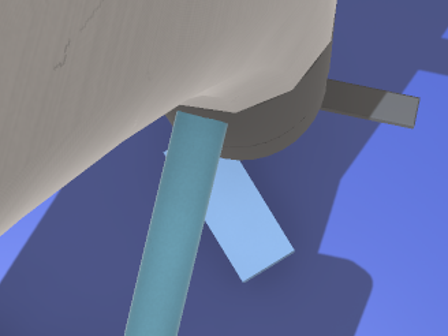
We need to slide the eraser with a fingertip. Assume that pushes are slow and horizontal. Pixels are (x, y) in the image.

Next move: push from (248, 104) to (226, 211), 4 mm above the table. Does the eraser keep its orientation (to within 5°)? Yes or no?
No
